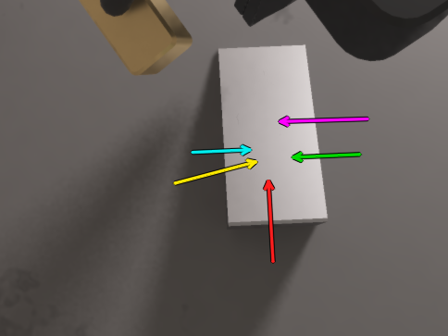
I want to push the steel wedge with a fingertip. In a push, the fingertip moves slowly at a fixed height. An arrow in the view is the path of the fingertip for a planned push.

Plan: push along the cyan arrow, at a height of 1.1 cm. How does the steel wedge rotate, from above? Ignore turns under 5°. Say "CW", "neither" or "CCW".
CW
